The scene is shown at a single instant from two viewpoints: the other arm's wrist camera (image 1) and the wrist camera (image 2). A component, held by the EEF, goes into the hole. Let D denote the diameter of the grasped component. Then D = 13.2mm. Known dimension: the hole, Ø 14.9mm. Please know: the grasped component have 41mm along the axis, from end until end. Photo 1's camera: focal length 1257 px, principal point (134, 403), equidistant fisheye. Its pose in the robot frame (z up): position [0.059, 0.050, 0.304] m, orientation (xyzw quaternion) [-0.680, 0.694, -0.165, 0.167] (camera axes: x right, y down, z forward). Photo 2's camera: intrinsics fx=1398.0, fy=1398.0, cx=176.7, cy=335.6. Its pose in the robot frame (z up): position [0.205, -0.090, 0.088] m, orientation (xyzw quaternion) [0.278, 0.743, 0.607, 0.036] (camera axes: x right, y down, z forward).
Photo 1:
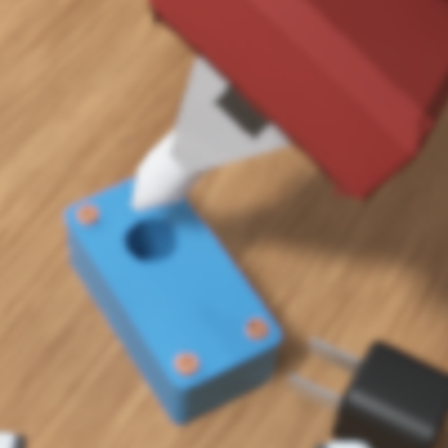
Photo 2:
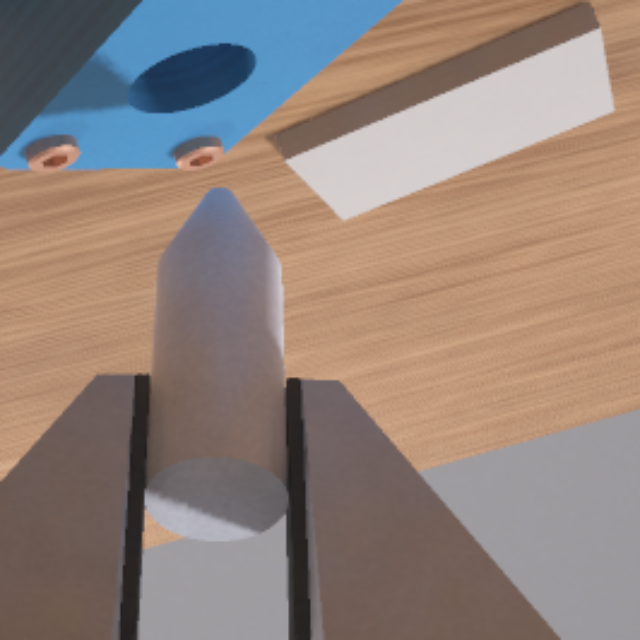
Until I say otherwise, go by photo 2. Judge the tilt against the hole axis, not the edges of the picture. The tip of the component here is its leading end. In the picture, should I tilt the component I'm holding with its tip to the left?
Yes
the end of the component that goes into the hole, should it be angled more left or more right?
left
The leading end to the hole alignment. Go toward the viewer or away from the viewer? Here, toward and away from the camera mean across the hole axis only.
toward
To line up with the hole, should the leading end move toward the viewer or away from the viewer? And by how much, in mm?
4.0 mm toward
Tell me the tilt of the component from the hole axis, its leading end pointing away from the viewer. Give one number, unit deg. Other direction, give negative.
30
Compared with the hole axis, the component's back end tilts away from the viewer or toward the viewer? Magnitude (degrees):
30° toward
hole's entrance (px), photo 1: (151, 240)
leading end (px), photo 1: (138, 205)
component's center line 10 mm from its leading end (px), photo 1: (158, 184)
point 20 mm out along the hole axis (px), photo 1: (151, 196)
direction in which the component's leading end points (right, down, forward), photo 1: [-0.52, 0.43, 0.74]
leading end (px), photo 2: (219, 198)
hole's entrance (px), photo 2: (192, 80)
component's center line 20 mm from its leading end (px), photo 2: (218, 331)
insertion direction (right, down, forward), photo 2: [-0.28, -0.92, 0.26]
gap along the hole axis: 12.7 mm
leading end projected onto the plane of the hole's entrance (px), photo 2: (187, 97)
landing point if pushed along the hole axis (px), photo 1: (138, 233)
